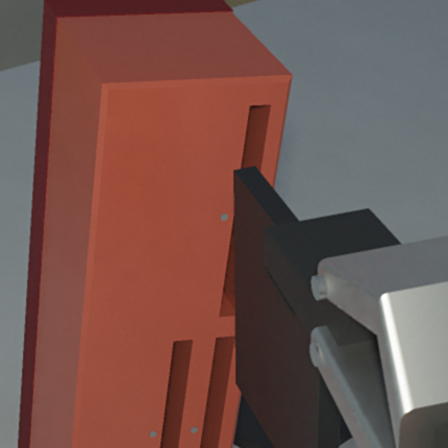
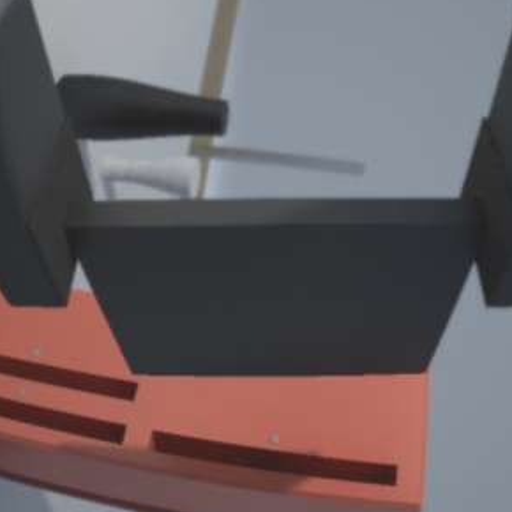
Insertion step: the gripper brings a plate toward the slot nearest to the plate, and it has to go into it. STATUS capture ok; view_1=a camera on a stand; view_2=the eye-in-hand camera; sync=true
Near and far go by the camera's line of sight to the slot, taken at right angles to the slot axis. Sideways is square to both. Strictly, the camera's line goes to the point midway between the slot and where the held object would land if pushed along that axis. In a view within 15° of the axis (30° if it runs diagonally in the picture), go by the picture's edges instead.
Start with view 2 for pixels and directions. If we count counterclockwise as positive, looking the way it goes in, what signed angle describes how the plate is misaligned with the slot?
9°
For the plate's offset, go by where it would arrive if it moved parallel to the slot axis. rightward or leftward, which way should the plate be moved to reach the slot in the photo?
leftward
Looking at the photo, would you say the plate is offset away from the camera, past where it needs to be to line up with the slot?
Yes
